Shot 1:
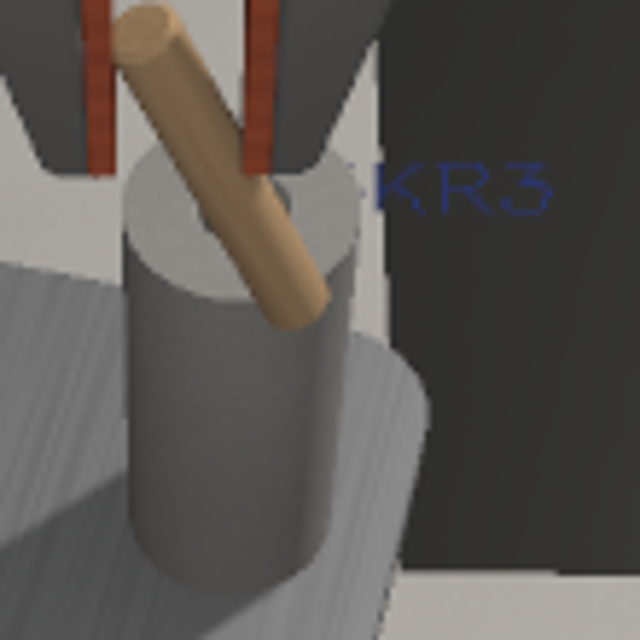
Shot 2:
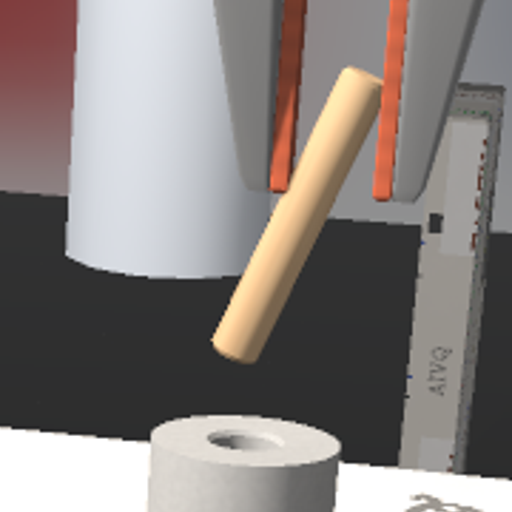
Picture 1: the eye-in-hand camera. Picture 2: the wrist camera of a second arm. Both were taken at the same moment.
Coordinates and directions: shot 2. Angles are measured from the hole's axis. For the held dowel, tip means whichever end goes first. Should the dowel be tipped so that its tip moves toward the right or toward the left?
Its tip should move toward the right.

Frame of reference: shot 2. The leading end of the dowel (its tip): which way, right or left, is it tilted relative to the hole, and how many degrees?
Left, 21°

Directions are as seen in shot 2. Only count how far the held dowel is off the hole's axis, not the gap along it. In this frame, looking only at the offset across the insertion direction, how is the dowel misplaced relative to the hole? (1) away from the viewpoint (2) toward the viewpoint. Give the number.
1

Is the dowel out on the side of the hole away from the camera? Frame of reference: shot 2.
Yes

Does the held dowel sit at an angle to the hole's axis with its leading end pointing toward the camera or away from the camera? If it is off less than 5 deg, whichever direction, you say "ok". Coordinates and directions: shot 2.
ok

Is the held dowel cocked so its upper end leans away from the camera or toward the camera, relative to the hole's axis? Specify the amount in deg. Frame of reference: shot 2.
Toward, 2 deg
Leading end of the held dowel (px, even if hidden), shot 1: (297, 305)
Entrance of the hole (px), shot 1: (241, 205)
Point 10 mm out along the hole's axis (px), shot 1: (244, 116)
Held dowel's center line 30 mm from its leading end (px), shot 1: (144, 36)
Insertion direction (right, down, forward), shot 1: [0.03, 0.50, 0.86]
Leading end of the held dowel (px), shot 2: (232, 354)
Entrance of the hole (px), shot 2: (245, 440)
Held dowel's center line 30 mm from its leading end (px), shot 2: (364, 83)
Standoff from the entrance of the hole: 5.1 mm
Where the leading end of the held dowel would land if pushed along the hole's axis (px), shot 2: (228, 403)
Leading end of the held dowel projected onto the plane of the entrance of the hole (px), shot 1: (294, 348)
